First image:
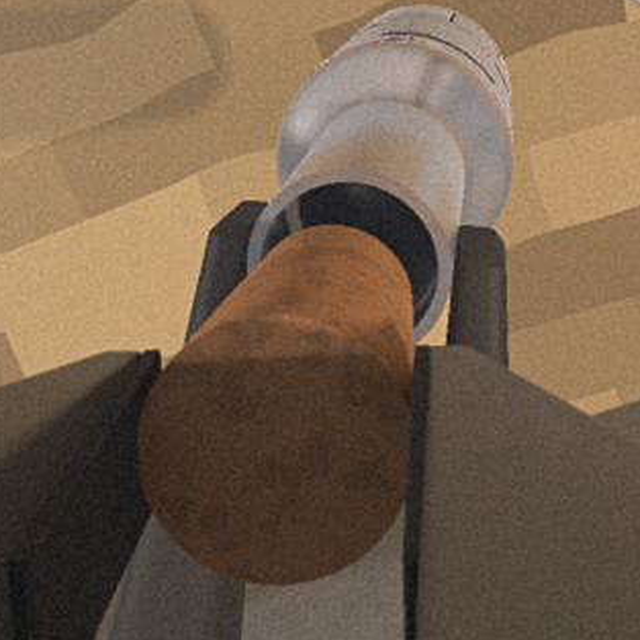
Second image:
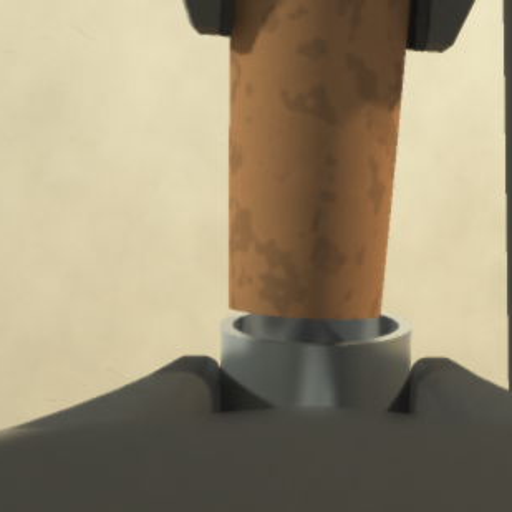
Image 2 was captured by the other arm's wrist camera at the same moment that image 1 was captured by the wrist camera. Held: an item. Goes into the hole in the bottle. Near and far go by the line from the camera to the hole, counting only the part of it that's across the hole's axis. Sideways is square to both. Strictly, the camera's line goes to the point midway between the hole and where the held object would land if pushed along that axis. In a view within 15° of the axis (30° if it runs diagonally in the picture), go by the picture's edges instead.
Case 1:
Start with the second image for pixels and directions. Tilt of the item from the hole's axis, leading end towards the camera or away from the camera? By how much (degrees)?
6.5 degrees towards
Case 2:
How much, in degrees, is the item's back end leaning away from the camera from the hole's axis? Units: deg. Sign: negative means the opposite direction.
6.5
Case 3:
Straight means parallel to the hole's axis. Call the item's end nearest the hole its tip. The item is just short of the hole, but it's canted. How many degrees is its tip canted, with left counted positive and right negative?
+2.7°
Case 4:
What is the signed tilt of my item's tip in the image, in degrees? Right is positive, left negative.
-2.7°
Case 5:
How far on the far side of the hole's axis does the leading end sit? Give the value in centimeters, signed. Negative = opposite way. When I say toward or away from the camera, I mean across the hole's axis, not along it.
-0.39
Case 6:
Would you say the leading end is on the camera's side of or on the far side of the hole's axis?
Camera's side
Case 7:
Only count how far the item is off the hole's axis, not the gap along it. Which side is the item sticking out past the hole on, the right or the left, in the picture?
left
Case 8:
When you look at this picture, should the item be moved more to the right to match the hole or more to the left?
right
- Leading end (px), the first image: x=331, y=305
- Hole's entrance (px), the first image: x=349, y=268
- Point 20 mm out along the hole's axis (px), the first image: x=320, y=336
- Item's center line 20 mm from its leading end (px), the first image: x=310, y=360
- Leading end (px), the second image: x=304, y=310
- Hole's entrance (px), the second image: x=315, y=324
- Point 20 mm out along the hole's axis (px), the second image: x=316, y=170
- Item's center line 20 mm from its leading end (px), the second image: x=312, y=152
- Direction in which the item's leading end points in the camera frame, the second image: [-0.06, 0.98, 0.19]
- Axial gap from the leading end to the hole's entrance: 0.26 cm
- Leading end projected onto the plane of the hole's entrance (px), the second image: x=304, y=330
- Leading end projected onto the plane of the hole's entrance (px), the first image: x=334, y=297
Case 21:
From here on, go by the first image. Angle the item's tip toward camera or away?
toward
